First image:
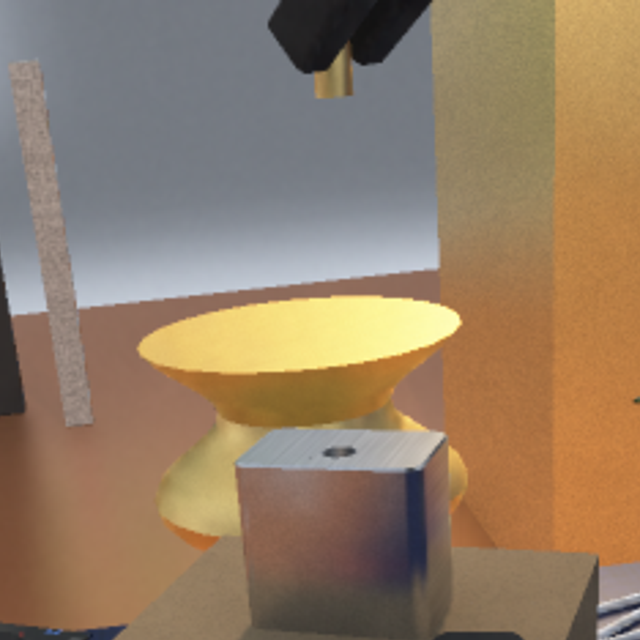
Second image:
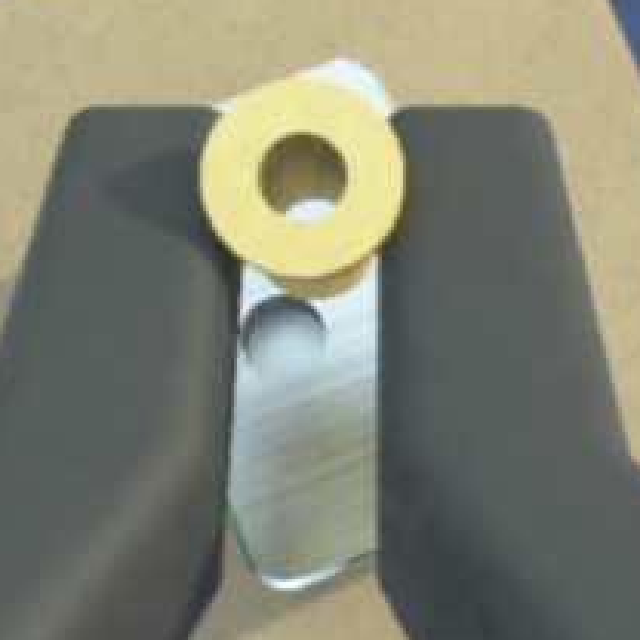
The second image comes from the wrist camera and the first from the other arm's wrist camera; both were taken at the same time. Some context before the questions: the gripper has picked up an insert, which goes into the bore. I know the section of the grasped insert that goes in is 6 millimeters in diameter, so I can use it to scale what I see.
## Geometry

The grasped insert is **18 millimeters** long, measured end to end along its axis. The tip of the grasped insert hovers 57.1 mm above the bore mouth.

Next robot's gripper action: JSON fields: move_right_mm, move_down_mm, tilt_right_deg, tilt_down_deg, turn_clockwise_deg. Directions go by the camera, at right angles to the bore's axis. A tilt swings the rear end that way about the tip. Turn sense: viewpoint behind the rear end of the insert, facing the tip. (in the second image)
{"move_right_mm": -3.9, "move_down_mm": -0.8, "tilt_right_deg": 0, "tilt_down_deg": 0, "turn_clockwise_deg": 0}
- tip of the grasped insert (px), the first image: [334, 96]
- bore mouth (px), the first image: [339, 452]
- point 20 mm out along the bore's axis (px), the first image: [331, 337]
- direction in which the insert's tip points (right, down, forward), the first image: [0.09, 0.90, 0.43]
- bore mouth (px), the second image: [283, 337]
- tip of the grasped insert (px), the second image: [315, 237]
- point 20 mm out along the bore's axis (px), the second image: [269, 306]
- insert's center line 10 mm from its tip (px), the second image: [308, 206]
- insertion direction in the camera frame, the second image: [0.00, 0.17, 0.98]
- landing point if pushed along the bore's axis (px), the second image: [338, 348]
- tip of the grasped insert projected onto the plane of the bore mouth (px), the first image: [356, 446]
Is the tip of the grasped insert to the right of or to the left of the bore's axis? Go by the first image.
right
